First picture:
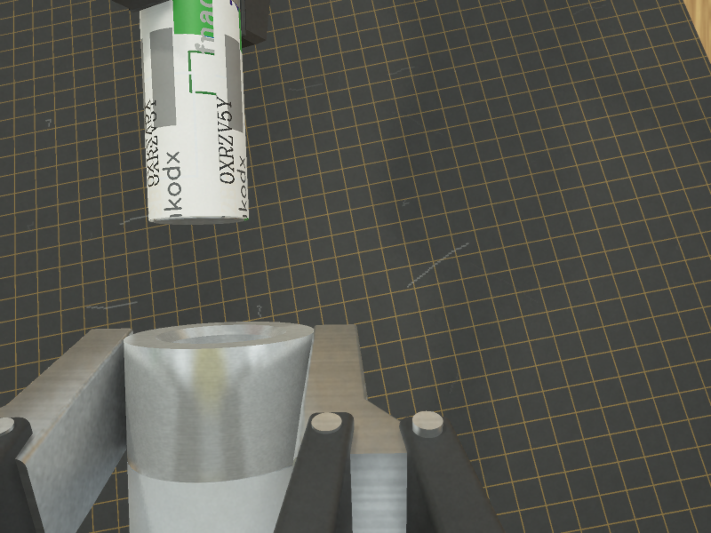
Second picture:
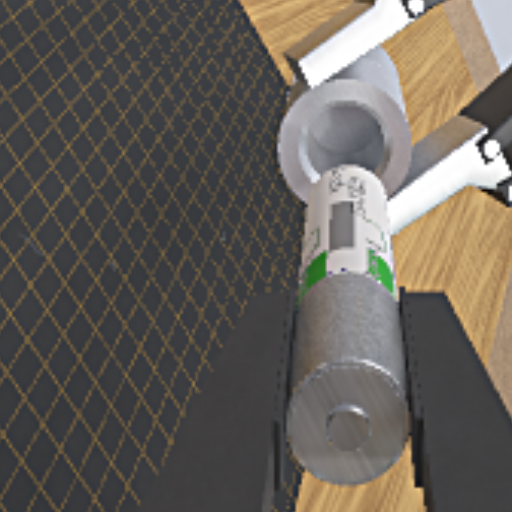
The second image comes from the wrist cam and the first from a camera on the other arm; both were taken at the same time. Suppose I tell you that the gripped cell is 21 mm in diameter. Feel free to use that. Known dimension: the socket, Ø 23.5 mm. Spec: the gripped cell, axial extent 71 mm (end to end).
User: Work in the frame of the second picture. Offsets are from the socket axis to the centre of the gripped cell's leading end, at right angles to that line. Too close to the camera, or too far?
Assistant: Too far.

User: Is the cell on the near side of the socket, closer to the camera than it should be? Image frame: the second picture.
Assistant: No

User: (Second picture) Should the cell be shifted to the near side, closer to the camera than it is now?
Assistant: Yes

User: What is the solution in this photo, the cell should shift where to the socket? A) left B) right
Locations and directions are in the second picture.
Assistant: A

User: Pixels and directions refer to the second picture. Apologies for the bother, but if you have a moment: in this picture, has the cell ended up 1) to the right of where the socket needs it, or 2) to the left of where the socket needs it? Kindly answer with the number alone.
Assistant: 1

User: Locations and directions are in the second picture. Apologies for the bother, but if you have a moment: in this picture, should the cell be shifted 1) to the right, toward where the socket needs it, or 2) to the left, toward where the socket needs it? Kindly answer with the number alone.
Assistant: 2
